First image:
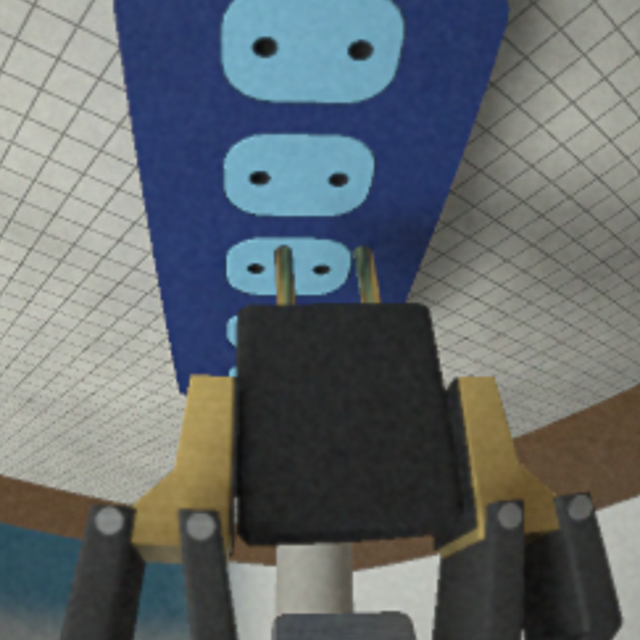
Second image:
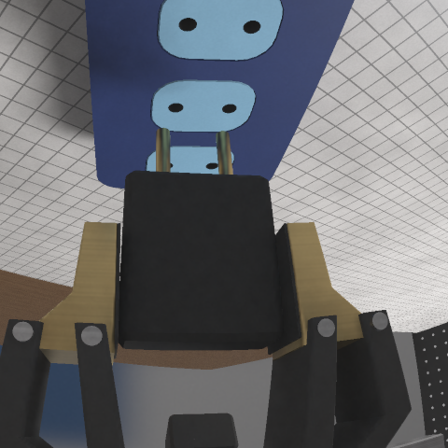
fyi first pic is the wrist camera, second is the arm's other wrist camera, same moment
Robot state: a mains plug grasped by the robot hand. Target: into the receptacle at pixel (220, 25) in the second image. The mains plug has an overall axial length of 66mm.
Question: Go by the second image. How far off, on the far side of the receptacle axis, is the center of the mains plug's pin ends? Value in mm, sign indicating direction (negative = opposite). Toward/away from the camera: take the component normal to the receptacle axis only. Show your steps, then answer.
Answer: The second image: tip at [192, 132], receptacle at [220, 25]
The first image: tip at [323, 249], receptacle at [288, 269]
Let g be the gap along the axis, d the offset away from the second image's camera, and s the offset to the right in the second image
s ≈ -12.4 mm
In the second image it looks 31.2 mm out along the axis: 0.68 g + 0.73 d + 0.05 s = 31.2
In the first image it looks -4.3 mm out along the axis: 0.83 g - 0.56 d + 0.08 s = -4.3
Solving: g = 15.6 mm, d = 29.0 mm
Final answer: 29.0

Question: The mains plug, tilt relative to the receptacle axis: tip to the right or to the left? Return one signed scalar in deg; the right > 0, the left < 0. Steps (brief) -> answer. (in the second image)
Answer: Tip at [192, 132]
50 mm back along its center line: [198, 287]
If it were straight, that would be at [204, 286]
The difference has a component of 5.8 px to the left
At about 3.79 px/mm, that's 5.8 / 3.79 = 1.5 mm
Its back end leans asin(1.5 / 50) = 2° that way, so its tip points to the right
Final answer: 2

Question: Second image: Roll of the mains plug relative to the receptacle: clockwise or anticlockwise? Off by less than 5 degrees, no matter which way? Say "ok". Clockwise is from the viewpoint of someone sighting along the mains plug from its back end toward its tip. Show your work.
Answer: Across its tip, its midline runs from [156, 130] to [228, 134]
Matched to the receptacle, that would run from [156, 130] to [228, 133]
So it's rolled about 1° clockwise
Final answer: ok

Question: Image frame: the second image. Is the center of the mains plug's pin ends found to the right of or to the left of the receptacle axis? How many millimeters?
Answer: 12.4 mm left
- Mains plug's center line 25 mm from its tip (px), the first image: [333, 344]
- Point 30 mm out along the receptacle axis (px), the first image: [291, 363]
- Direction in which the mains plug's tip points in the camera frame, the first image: [-0.01, -0.79, 0.62]
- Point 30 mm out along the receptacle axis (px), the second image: [234, 107]
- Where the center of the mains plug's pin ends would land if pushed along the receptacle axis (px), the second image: [189, 94]
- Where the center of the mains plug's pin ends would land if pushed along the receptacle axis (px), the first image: [319, 199]
